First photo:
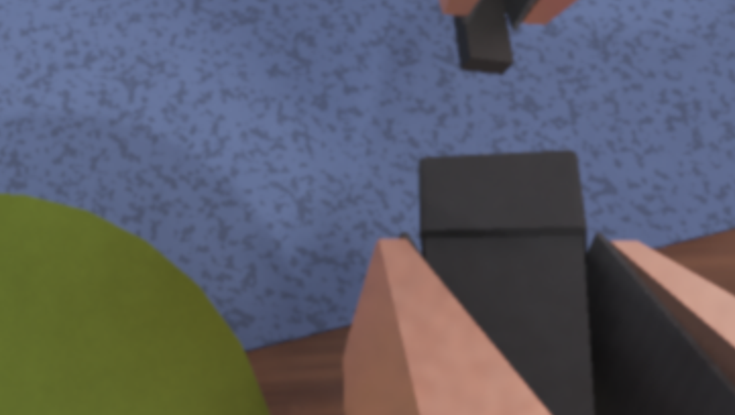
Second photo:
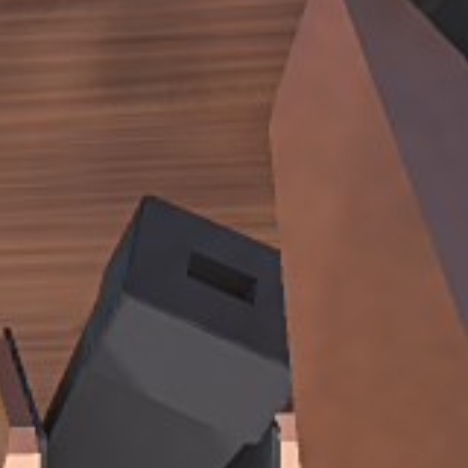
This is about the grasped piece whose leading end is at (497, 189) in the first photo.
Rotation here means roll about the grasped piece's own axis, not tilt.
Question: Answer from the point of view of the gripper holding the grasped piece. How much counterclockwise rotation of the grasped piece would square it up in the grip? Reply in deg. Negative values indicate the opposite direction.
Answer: -24
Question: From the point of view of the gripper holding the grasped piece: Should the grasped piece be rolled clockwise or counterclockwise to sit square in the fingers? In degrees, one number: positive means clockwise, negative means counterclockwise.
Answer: +24
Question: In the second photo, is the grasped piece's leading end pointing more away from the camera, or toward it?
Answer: Toward
